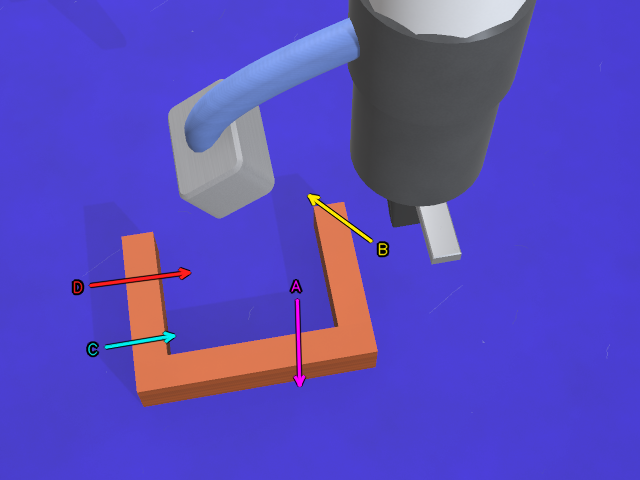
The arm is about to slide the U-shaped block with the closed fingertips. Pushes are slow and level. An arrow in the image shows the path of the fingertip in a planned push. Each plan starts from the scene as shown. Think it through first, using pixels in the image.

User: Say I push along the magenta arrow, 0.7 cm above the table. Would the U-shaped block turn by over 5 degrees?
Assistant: Center of mass: [250, 321]
Path: [297, 300] to [299, 384]
Looking along the push, its line passes 2.8 cm left of the center of mass.
Pushing on the left turns it clockwise.
Answer: Yes.

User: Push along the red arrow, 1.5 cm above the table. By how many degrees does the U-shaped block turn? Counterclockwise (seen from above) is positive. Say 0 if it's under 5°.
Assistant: Center of mass: [250, 321]
Path: [90, 285] to [188, 272]
Looking along the push, its line passes 3.6 cm left of the center of mass.
Pushing on the left turns it clockwise.
Answer: -13
